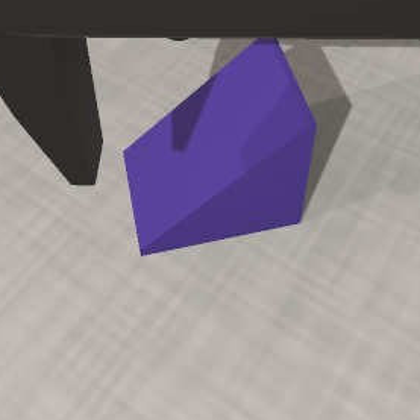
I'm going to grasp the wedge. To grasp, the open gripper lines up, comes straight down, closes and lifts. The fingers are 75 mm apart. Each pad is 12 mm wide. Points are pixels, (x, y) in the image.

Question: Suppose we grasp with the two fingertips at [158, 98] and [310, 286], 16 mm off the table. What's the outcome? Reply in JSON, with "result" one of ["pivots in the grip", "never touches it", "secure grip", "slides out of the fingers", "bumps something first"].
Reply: {"result": "secure grip"}
